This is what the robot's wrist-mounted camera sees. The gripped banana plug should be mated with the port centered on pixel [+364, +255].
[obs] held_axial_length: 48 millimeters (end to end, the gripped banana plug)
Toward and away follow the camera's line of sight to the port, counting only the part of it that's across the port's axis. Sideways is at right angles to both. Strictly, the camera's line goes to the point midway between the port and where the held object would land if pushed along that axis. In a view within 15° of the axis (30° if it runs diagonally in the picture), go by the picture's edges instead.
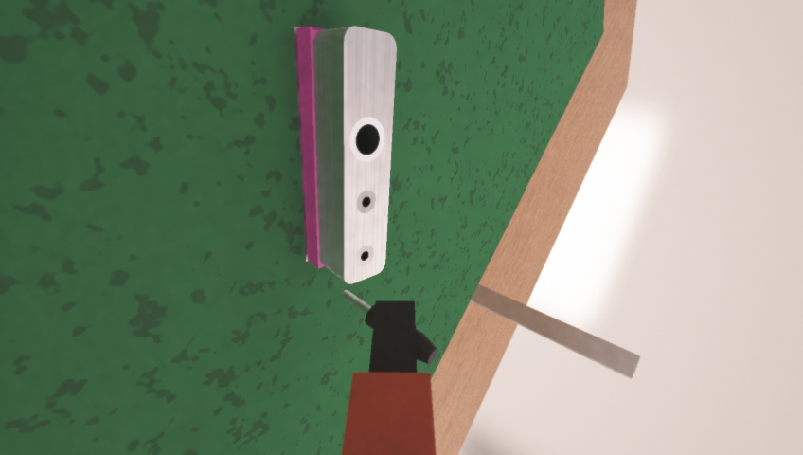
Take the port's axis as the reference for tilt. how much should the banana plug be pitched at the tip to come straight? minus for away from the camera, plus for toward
-9°
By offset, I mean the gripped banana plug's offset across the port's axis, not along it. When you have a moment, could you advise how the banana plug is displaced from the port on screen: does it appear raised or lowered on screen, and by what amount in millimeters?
Lowered, 18.6 mm
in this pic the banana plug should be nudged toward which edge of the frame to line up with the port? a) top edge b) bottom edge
a
